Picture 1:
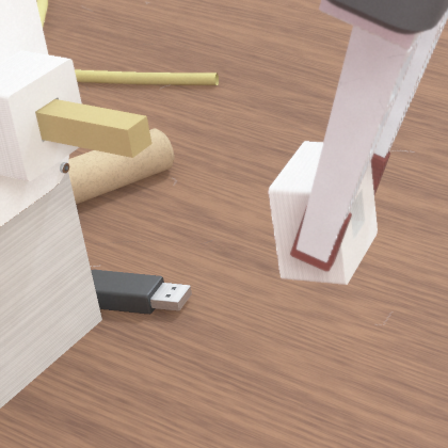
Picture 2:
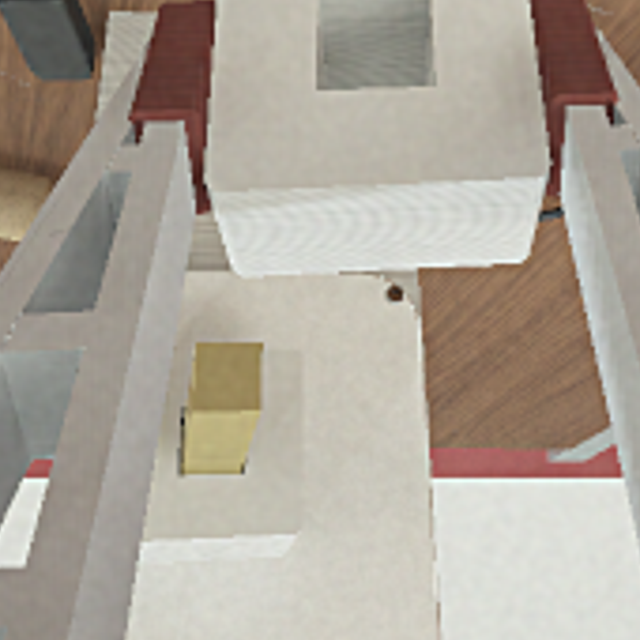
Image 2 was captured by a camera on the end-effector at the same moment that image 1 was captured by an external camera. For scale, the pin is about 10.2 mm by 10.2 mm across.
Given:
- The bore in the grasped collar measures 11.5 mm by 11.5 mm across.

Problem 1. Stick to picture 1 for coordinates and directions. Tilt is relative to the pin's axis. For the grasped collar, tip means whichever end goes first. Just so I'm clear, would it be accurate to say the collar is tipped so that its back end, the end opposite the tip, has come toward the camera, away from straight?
No
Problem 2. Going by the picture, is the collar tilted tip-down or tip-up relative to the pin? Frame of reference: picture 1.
tip-down
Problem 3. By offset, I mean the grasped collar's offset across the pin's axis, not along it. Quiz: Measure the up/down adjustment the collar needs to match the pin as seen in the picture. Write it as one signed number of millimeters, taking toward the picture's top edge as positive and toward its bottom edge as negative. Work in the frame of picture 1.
+12.8 mm
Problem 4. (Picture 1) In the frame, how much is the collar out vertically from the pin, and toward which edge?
12.8 mm, toward the bottom edge
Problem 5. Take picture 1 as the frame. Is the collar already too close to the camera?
Yes
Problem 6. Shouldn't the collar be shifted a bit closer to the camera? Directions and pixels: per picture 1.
No
